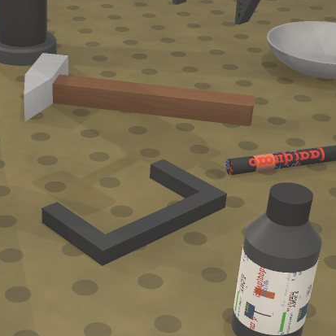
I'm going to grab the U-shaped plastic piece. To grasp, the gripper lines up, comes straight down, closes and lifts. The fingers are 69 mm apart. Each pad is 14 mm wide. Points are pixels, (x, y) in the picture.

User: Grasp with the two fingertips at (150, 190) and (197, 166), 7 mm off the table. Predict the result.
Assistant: It's held firmly, and lifts cleanly.
